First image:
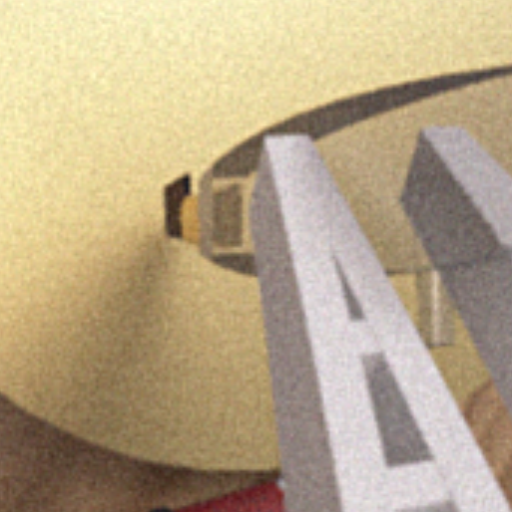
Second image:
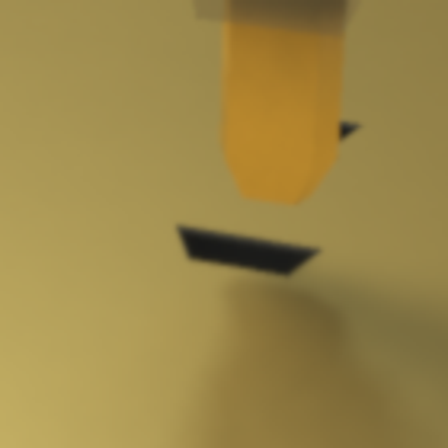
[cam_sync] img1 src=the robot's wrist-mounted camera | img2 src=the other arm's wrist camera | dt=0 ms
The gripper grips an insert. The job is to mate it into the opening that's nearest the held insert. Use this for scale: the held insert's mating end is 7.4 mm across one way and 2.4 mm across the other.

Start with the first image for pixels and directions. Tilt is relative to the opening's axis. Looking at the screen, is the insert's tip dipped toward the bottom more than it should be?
Yes
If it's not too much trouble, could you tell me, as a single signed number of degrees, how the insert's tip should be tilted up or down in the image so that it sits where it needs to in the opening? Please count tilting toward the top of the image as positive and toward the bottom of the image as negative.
+4°
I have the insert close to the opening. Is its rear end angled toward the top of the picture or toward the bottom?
Top
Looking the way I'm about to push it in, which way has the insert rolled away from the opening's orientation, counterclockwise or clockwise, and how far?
Clockwise, 4°.
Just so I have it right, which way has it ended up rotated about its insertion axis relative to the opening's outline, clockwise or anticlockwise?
Clockwise
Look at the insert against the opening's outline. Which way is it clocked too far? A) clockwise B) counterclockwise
A
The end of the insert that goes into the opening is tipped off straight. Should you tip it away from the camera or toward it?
away
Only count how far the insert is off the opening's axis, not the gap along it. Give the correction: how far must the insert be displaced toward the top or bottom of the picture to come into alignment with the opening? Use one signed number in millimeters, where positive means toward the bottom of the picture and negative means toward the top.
-1 mm
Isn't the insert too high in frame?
No
